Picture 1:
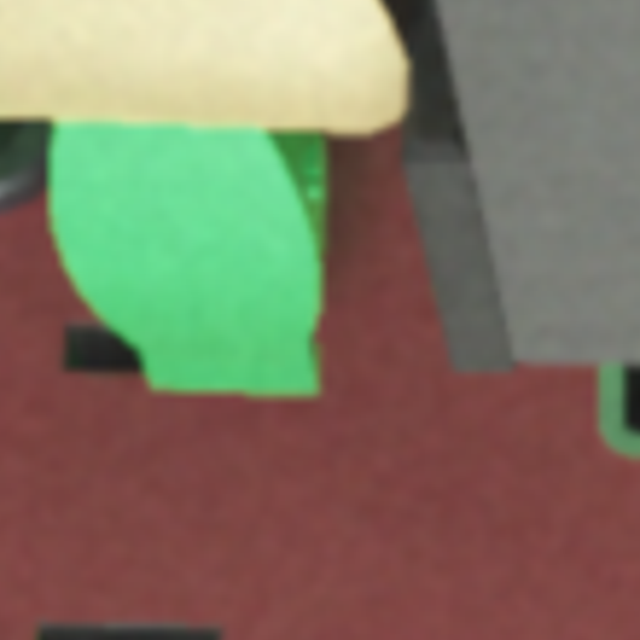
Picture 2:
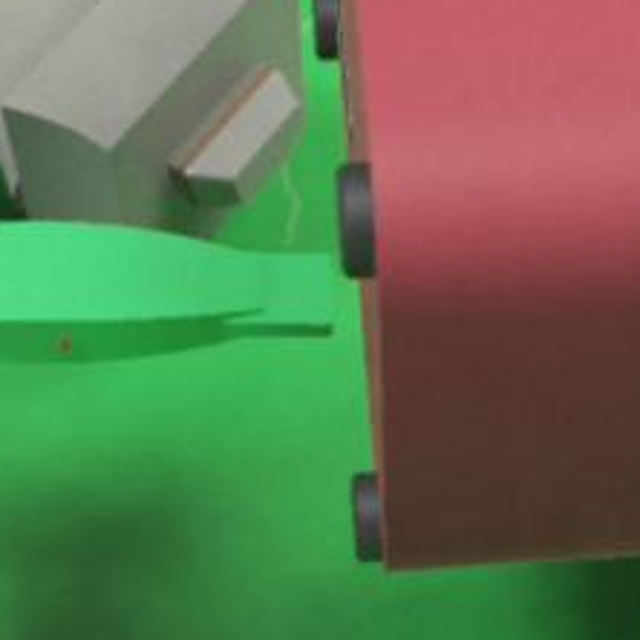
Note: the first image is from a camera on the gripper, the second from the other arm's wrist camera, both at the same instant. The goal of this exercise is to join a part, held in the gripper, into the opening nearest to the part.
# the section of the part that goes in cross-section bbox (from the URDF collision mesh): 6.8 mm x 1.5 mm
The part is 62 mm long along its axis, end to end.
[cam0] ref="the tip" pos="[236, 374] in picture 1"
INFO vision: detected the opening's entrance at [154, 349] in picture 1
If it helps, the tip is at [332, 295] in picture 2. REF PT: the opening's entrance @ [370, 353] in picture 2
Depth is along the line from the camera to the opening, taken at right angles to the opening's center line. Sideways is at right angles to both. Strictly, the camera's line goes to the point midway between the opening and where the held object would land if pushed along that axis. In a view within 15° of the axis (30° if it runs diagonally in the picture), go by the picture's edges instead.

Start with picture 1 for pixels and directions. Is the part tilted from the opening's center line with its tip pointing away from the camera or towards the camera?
away
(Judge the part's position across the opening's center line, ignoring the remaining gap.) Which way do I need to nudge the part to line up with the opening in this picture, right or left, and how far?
Left, 3 mm
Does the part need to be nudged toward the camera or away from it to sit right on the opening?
Away from it
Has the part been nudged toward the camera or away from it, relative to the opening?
Toward it
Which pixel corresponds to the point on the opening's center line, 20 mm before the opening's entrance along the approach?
[83, 147]
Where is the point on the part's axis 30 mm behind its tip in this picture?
[170, 102]
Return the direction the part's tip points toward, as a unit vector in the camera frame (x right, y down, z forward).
[-0.08, 0.32, 0.95]
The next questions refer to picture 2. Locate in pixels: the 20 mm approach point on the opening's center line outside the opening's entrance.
[98, 372]
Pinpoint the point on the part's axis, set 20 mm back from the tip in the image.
[58, 293]
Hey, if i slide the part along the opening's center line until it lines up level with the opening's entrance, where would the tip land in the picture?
[366, 293]
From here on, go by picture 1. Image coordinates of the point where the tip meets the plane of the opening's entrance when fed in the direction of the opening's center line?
[243, 397]
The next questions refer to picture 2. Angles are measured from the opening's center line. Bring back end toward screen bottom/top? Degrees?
Toward screen bottom, 4°
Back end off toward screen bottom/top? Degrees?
Toward screen top, 4°
